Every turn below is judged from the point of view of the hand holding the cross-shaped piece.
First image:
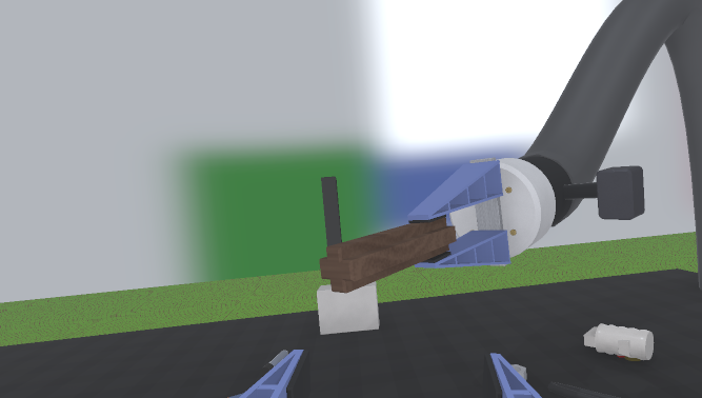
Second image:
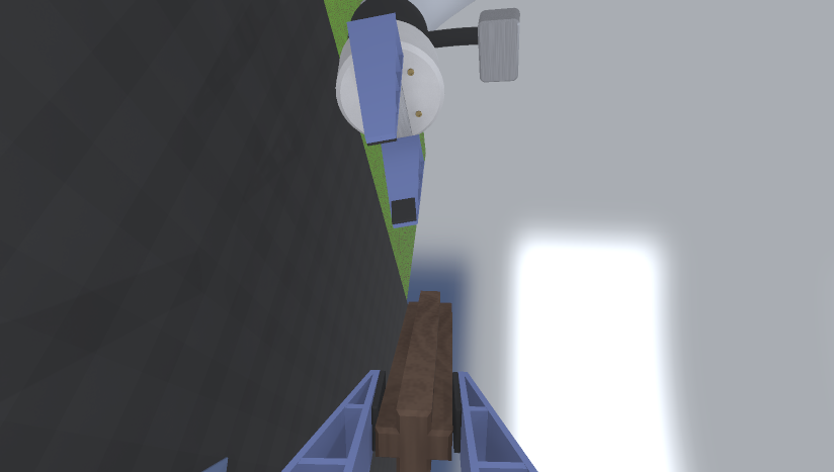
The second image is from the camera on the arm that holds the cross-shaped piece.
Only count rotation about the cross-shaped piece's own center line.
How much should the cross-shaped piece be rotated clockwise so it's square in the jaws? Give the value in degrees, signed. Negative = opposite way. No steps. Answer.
0
